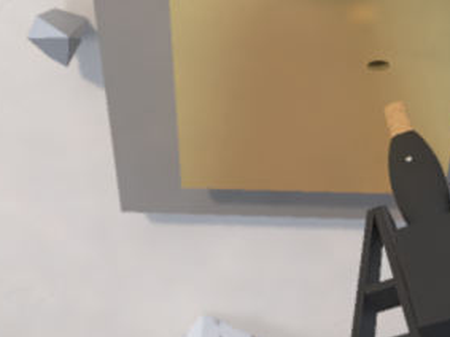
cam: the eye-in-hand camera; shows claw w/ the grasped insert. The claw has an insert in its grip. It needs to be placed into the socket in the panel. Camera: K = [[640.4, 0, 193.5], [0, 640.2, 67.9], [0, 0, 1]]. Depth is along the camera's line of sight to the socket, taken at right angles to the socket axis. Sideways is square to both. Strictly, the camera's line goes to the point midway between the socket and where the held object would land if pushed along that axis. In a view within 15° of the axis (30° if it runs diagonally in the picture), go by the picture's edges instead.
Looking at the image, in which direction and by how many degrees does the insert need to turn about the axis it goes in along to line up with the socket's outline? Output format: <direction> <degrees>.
clockwise 27
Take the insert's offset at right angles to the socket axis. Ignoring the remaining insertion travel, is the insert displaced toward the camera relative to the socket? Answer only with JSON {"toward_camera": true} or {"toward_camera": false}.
{"toward_camera": true}
